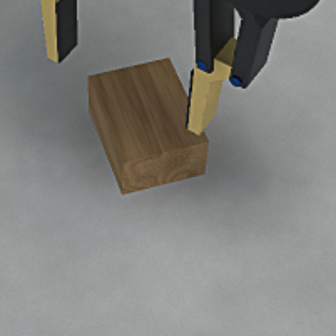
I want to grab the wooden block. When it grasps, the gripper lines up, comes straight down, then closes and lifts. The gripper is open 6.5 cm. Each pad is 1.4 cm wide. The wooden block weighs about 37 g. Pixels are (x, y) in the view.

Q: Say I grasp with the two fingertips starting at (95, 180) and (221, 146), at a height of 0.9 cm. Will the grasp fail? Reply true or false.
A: false
